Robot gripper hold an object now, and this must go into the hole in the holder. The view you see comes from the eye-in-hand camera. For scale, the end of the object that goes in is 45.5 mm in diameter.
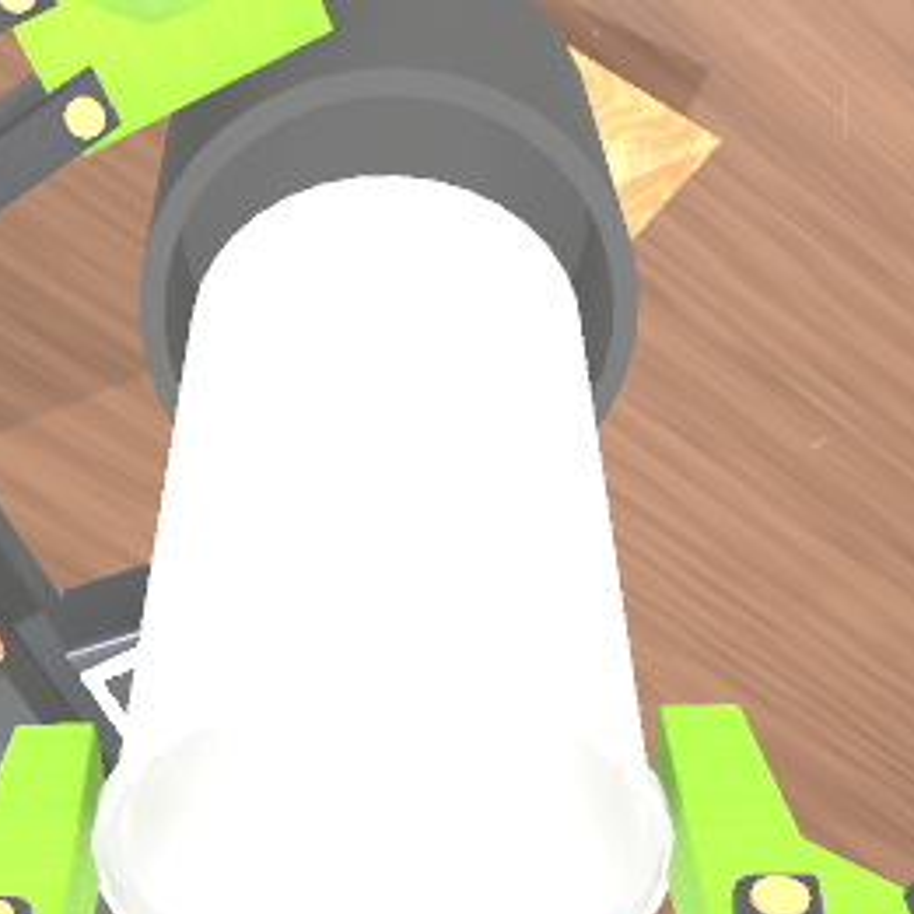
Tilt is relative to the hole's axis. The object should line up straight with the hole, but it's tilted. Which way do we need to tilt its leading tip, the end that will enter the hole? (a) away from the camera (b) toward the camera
a

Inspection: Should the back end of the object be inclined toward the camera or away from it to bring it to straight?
The back end should be inclined 11° toward the camera.

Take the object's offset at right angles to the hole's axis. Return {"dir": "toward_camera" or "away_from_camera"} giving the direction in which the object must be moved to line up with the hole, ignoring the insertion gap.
{"dir": "away_from_camera"}

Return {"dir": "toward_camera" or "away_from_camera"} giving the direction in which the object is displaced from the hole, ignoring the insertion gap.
{"dir": "toward_camera"}

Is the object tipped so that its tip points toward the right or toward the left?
Its tip points toward the right.
